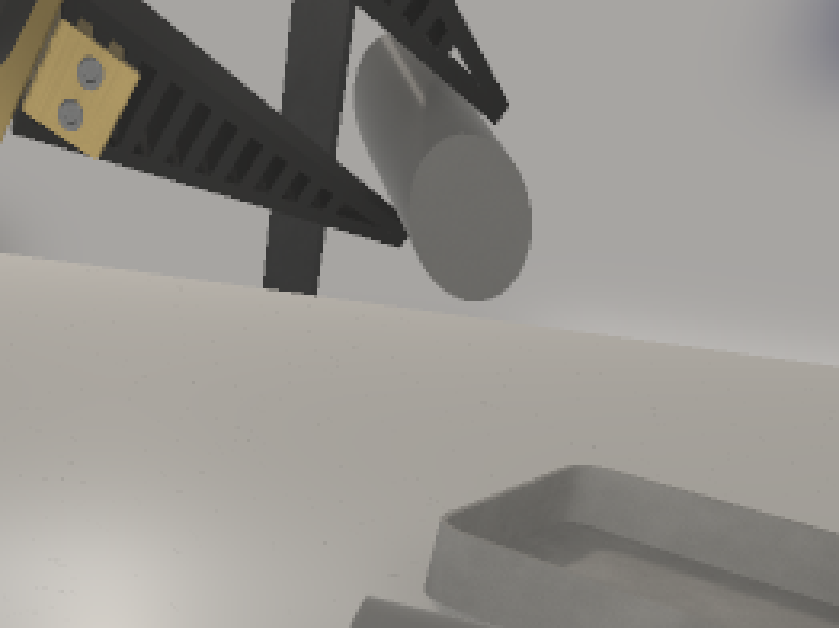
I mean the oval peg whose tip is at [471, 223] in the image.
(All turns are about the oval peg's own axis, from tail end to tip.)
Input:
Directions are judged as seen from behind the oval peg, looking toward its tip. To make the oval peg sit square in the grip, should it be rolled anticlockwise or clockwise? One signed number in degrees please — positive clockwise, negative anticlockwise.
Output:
23

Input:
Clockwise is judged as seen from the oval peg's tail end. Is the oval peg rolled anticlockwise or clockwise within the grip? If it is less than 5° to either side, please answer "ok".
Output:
anticlockwise

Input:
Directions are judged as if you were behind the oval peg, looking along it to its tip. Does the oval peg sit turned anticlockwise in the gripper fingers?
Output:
yes
